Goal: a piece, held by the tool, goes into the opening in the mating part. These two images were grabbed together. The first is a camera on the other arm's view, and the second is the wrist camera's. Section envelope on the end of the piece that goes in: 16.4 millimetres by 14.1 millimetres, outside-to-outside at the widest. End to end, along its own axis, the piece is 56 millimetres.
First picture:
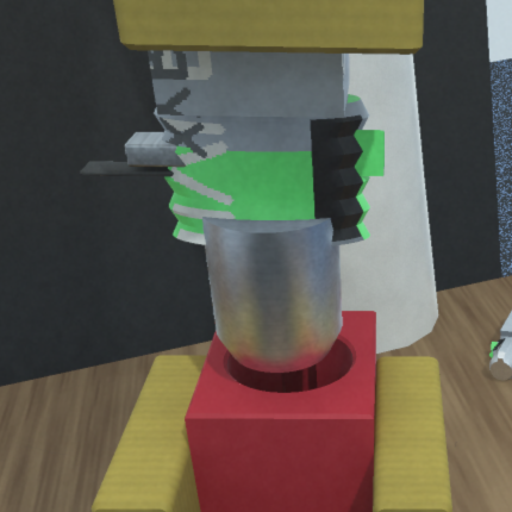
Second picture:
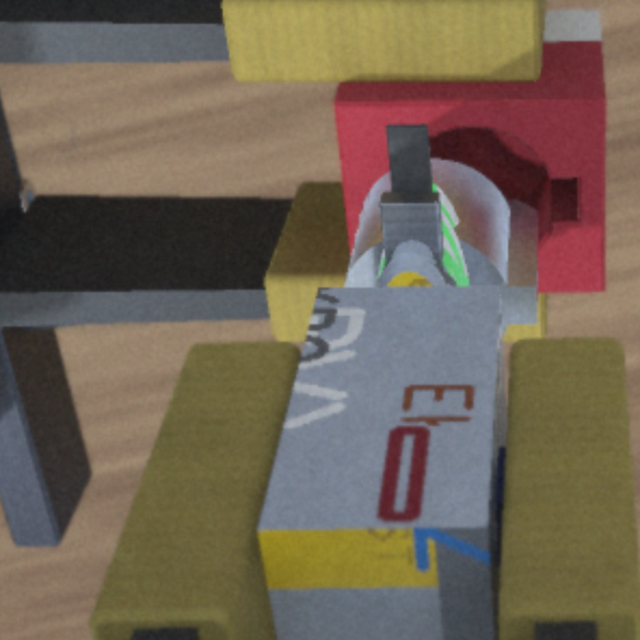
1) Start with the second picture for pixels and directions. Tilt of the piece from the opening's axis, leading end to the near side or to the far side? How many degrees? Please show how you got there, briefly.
Leading end at [438, 214]
50 mm back along its center line: [392, 567]
If it were straight, that would be at [392, 567]
The difference has a component of 0.0 px to the far side
At about 11.31 px/mm, that's 0.0 / 11.31 = 0.0 mm
Its back end leans asin(0.0 / 50) = 0° that way
Answer: 0 degrees

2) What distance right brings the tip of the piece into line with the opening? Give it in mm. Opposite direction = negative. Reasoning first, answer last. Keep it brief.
Leading end at [438, 214], opening at [475, 203]
Gap along the axis ≈ 3.2 mm
Pushed straight in, it lands at [440, 199]
Its miss has a component of 34.6 px left
Scale that way ≈ 10.5 px/mm
Offset = 34.6 / 10.5 = 3.3 mm
Answer: 3.3
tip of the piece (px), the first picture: [281, 346]
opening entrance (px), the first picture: [290, 356]
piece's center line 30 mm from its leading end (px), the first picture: [258, 67]
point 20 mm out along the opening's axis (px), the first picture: [278, 194]
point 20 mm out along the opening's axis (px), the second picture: [465, 311]
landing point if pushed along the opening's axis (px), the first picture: [283, 370]
